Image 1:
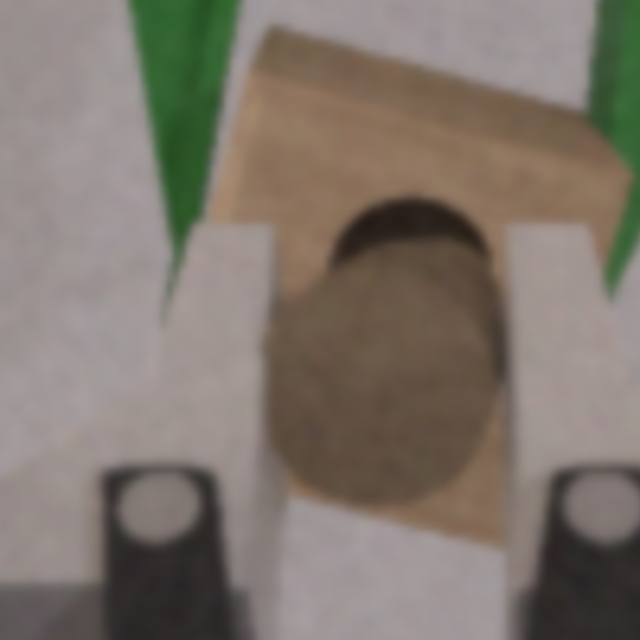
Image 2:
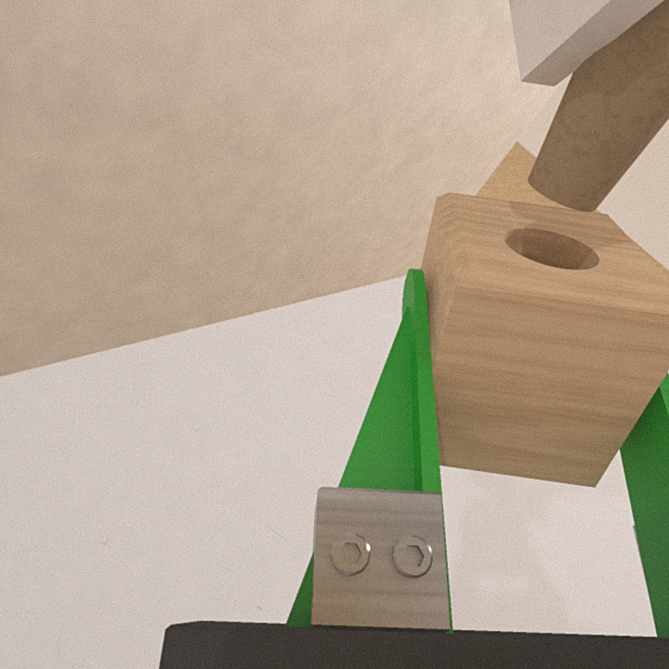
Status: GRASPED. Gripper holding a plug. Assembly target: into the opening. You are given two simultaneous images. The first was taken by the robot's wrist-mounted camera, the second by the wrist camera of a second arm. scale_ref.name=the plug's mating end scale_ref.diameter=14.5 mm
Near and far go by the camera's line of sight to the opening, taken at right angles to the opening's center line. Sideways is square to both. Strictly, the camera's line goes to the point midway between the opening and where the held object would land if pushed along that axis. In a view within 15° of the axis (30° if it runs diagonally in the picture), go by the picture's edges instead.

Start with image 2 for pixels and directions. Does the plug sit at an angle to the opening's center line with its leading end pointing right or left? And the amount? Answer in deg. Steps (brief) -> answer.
Leading end at [561, 193]
20 mm back along its center line: [647, 50]
If it were straight, that would be at [618, 42]
The difference has a component of 30.6 px right
At about 8.46 px/mm, that's 30.6 / 8.46 = 3.6 mm
Its back end leans asin(3.6 / 20) = 10° that way, so its leading end points left
Answer: 10° left

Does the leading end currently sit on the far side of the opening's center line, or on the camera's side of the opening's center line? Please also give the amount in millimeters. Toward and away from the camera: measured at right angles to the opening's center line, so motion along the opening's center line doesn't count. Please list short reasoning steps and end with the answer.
Image 2: leading end at [561, 193], opening at [550, 247]
Image 1: leading end at [436, 304], opening at [410, 280]
Let g be the gap along the axis, d the offset away from image 2's camera, and s the offset to the right in image 2
s ≈ -1.4 mm
In image 2 it looks 8.0 mm out along the axis: 0.94 g + 0.35 d = 8.0
In image 1 it looks 1.9 mm across the axis (right is positive): -0.68 d - 0.73 s = 1.9
Solving: g = 9.0 mm, d = -1.3 mm
Answer: 1.3 mm to the camera's side
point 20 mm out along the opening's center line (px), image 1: [416, 342]
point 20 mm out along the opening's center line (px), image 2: [601, 117]
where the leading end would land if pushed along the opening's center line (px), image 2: [541, 248]
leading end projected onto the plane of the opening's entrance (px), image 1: [432, 277]
